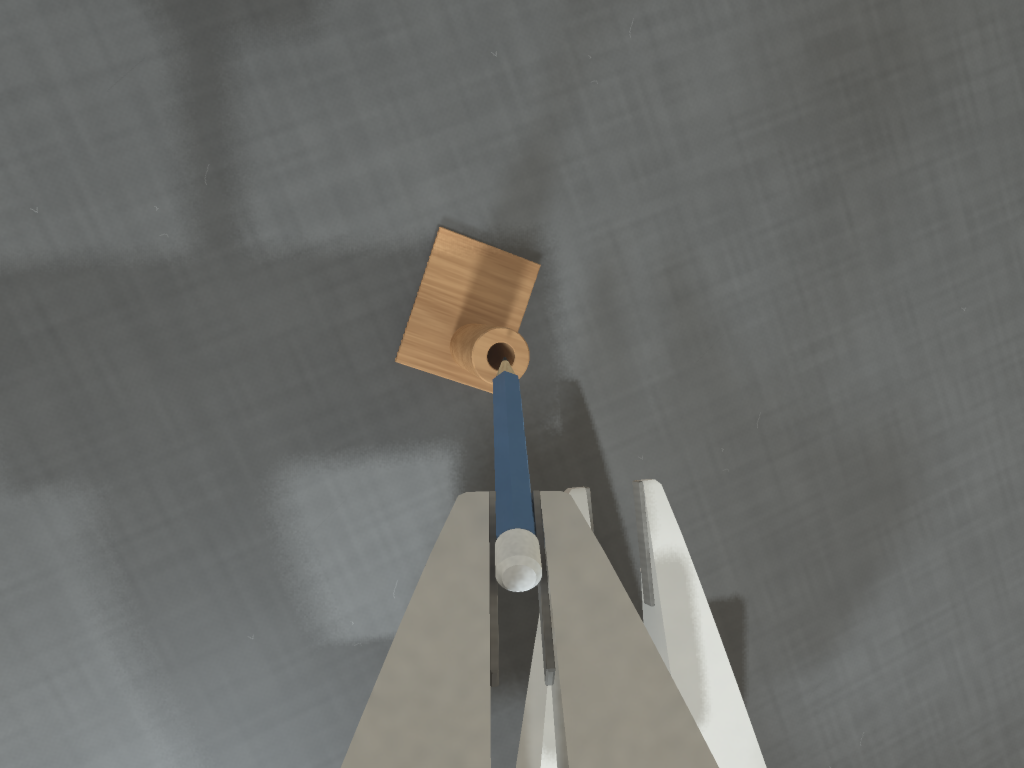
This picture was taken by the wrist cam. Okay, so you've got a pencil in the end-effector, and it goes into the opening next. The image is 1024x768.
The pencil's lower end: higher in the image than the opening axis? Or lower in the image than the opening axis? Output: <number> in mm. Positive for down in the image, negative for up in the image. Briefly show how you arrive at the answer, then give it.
Leading end at [504, 358], opening at [501, 356]
Gap along the axis ≈ 5.0 mm
Pushed straight in, it lands at [501, 356]
Its miss has a component of 0.4 px down in the image
Scale that way ≈ 3.56 px/mm
Offset = 0.4 / 3.56 = 0.1 mm
Answer: 0.1

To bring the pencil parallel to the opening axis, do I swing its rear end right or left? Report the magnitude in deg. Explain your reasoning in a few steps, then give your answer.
Leading end at [504, 358]
50 mm back along its center line: [511, 454]
If it were straight, that would be at [555, 375]
The difference has a component of 39.6 px left
At about 4.77 px/mm, that's 39.6 / 4.77 = 8.3 mm
Its rear end leans asin(8.3 / 50) = 10° that way, so its leading end points right
Answer: Right, 10 degrees

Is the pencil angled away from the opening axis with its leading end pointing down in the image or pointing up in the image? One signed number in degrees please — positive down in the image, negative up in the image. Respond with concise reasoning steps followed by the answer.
Leading end at [504, 358]
50 mm back along its center line: [511, 454]
If it were straight, that would be at [555, 375]
The difference has a component of 81.0 px down in the image
At about 4.86 px/mm, that's 81.0 / 4.86 = 16.7 mm
Its rear end leans asin(16.7 / 50) = 20° that way, so its leading end points up in the image
Answer: -20

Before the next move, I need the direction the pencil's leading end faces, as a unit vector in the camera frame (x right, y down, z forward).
[-0.04, -0.43, 0.90]

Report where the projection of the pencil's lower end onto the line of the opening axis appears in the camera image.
[504, 357]
